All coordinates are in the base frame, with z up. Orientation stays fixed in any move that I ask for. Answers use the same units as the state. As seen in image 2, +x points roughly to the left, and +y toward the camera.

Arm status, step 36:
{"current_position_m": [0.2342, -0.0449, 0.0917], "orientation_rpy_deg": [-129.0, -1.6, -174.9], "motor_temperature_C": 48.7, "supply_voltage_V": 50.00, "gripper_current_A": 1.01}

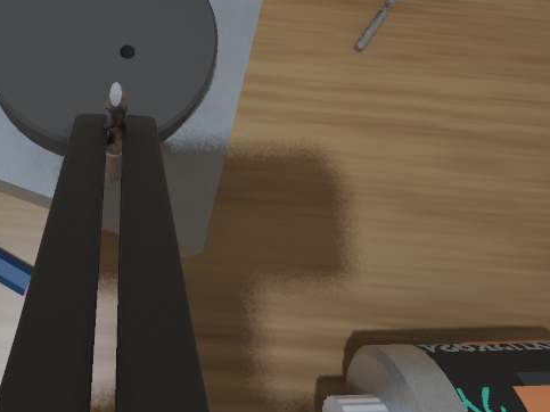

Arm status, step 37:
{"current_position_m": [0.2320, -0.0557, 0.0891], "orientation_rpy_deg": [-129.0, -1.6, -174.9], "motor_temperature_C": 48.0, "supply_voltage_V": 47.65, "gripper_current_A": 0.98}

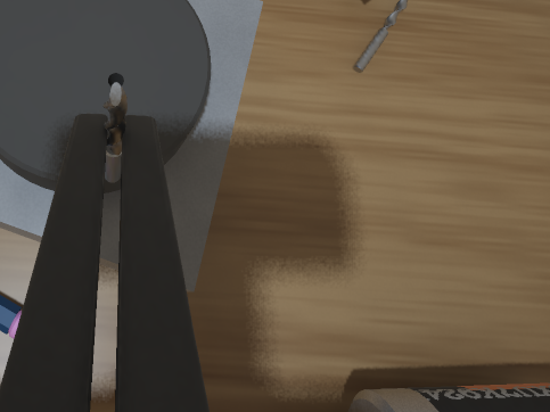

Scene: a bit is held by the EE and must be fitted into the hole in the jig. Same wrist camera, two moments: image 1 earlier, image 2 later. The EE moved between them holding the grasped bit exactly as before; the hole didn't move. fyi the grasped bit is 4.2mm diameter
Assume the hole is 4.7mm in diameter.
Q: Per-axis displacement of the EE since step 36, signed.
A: [-0.0022, -0.0108, -0.0026]
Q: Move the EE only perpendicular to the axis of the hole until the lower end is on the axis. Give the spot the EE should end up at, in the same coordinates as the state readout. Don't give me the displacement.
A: [0.2345, -0.0843, 0.0891]
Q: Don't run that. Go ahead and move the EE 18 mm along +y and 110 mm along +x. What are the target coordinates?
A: [0.3420, -0.0377, 0.0891]
